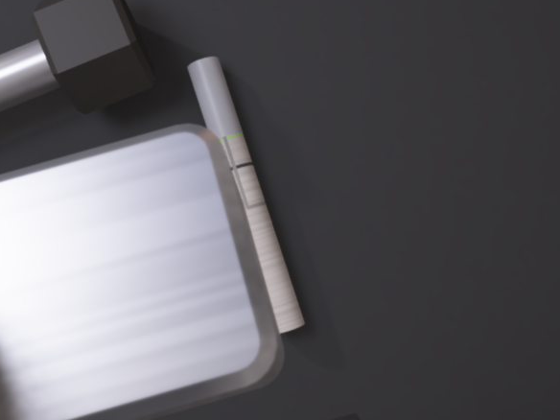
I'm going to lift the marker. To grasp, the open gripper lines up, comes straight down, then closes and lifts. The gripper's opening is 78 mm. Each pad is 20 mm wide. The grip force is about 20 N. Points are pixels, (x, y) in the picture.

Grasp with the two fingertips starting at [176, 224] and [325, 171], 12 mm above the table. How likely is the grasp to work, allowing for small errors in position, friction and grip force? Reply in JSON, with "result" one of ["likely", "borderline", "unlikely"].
{"result": "borderline"}
